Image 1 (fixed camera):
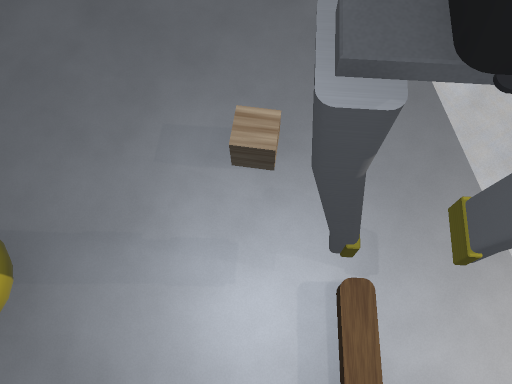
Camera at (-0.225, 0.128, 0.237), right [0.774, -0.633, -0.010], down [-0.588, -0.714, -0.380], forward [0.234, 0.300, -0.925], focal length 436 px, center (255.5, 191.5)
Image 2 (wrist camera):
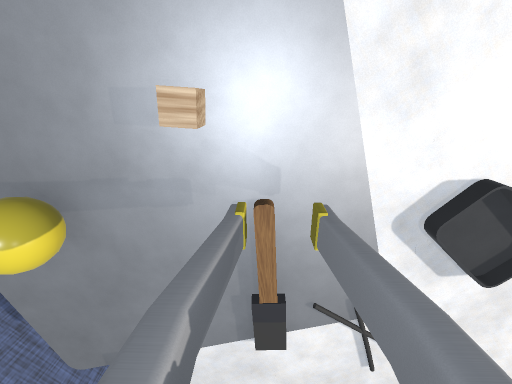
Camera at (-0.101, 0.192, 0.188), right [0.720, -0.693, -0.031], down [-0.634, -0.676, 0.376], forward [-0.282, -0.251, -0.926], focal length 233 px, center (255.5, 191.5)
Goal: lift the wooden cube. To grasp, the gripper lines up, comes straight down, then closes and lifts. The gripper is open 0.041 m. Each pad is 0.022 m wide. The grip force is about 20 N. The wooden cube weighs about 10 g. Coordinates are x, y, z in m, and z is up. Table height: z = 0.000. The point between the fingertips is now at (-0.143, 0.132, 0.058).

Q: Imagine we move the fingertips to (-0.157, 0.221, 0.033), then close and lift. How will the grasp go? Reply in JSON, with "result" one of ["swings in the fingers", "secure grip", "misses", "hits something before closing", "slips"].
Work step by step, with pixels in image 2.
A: Open fingertips: (139, 127) and (201, 127)
Their height above the table: 0.033 m
Way in: clear.
Between the pads: nothing. They close 0.007 m short of it.
Answer: {"result": "misses"}
